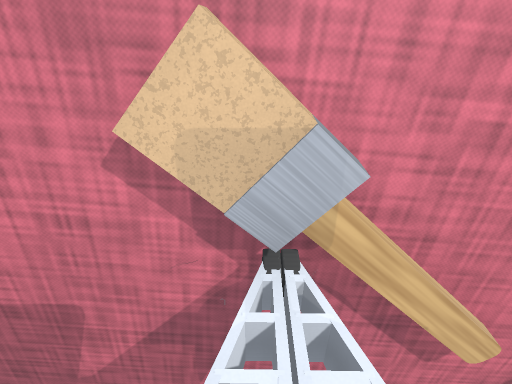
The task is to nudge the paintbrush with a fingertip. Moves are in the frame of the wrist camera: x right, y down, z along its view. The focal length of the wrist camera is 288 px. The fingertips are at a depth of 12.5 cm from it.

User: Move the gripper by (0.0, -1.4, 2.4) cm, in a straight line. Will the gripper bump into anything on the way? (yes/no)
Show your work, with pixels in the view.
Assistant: Path of the gripper's tip: (279, 261) to (276, 223)
Height above the table: 0.5 cm to -2.3 cm
After 0.6 cm, a finger hits the table at (294, 241).
Answer: yes

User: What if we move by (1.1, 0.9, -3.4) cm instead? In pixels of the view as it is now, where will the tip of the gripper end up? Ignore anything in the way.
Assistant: (324, 316)

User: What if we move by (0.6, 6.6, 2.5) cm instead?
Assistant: (287, 377)
